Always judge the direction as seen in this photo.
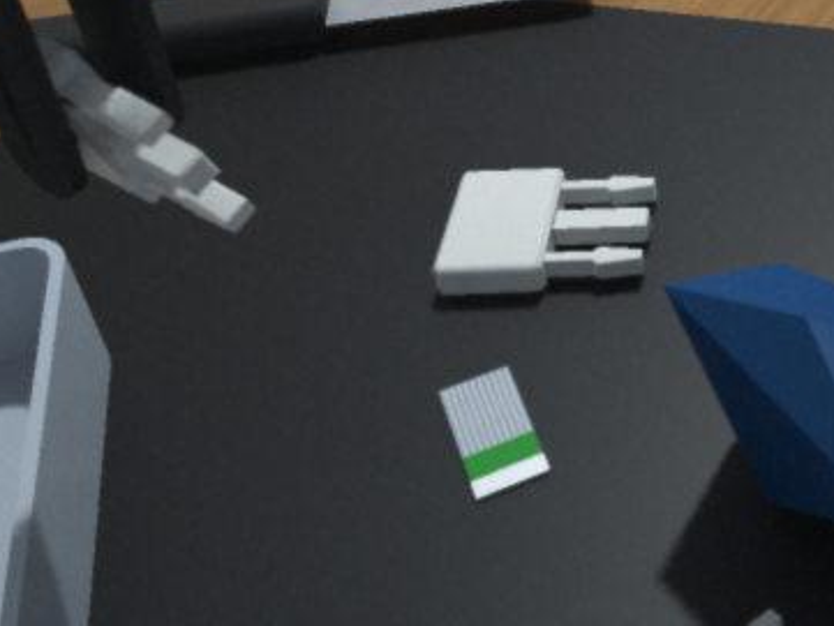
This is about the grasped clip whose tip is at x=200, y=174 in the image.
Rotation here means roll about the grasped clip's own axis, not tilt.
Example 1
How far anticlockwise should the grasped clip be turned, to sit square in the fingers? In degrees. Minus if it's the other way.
-18
